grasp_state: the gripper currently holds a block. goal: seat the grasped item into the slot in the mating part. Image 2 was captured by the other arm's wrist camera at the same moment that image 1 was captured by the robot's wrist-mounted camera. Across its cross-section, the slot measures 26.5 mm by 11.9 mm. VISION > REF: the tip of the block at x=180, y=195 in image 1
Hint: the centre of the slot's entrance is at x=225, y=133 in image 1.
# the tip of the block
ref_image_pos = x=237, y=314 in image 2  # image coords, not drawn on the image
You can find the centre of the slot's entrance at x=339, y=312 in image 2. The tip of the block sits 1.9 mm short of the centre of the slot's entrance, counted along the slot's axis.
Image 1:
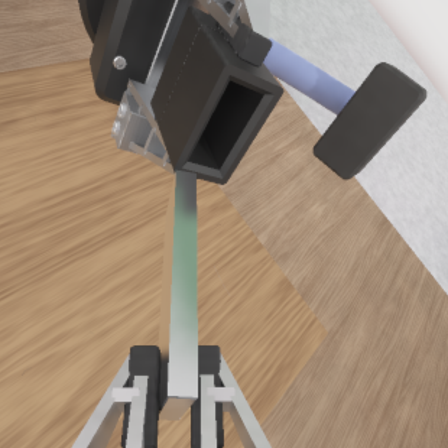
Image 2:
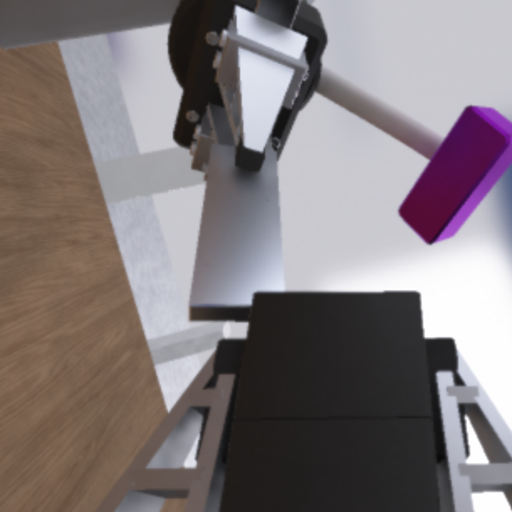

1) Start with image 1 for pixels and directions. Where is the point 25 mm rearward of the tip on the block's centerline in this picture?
x=178, y=258
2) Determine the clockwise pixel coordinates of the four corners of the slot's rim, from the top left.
x=231, y=83, x=266, y=98, x=220, y=173, x=188, y=164
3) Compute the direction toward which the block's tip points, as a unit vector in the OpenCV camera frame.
[-0.01, -0.84, 0.54]
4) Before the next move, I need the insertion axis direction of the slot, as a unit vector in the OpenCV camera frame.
[-0.26, -0.78, 0.57]
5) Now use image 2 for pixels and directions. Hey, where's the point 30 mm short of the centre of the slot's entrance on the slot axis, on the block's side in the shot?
x=342, y=207
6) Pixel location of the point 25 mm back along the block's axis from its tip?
x=240, y=240
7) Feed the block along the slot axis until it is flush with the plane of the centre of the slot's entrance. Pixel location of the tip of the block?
x=236, y=321
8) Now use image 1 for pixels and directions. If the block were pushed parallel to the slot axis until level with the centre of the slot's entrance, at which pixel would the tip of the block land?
x=178, y=191
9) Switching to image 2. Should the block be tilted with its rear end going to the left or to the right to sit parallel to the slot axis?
right
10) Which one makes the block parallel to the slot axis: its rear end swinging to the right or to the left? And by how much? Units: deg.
7° right
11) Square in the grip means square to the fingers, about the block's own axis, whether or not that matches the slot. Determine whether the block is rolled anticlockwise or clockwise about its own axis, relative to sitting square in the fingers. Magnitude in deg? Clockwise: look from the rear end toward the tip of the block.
12° clockwise
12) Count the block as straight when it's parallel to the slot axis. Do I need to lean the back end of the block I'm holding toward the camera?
Yes.
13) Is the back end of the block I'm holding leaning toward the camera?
No.
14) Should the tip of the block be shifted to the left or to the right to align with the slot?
right
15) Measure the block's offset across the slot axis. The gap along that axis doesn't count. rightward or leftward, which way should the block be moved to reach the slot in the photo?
rightward
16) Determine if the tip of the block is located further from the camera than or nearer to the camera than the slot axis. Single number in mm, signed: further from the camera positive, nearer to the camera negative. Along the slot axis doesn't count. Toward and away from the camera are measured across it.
8.8
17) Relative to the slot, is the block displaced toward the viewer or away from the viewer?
Away from the viewer
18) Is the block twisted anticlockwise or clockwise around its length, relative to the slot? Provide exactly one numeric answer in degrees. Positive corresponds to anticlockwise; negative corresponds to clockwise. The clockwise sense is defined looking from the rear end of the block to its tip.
15
